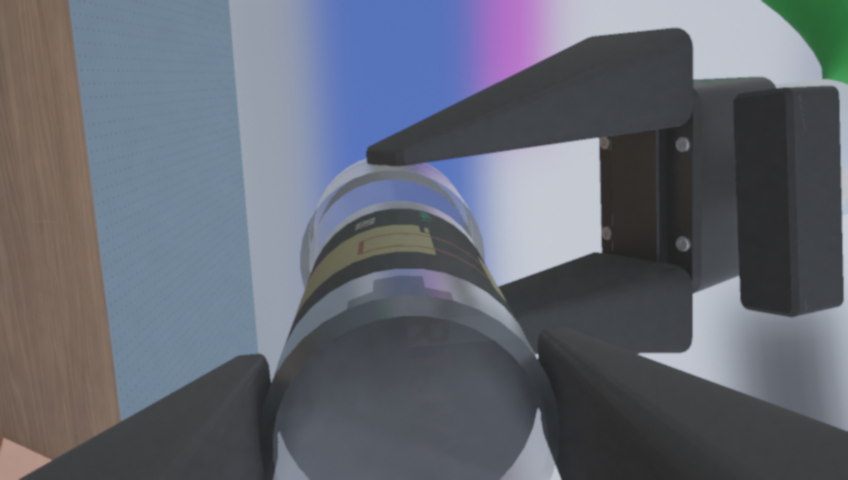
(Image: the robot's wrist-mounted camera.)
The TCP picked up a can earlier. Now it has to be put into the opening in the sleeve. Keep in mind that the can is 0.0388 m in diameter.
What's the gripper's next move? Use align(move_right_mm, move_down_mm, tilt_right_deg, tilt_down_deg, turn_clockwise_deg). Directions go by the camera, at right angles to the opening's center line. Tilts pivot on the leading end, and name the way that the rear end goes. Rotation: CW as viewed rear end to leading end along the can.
align(-1.0, 0.0, 0, 0, 0)
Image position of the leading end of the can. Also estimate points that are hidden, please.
(398, 284)
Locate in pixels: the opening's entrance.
(393, 262)
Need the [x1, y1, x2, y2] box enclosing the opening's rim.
[309, 180, 475, 341]
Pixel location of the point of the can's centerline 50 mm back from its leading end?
(405, 364)
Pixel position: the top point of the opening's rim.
(392, 179)
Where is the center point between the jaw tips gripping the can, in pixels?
(407, 392)
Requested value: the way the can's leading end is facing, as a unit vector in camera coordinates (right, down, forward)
[-0.05, -0.20, 0.98]
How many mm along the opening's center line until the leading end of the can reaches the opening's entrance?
Hard to tell when looking along the axis: roughly 5 to 26 mm. A look from the side would settle it.
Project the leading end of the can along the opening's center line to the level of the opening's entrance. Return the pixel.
(396, 262)
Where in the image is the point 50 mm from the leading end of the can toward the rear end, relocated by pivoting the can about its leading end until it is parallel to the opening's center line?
(405, 364)
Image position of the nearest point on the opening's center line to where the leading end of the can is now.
(394, 284)
